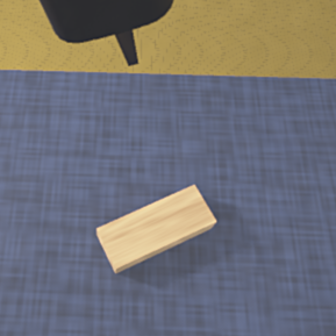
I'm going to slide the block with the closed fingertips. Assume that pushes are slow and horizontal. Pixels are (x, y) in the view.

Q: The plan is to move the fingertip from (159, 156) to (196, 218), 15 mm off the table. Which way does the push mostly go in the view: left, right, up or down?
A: down

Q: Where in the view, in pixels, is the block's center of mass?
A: (155, 228)

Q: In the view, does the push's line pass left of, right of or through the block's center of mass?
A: Right of it

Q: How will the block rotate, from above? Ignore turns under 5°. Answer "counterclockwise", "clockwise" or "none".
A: clockwise
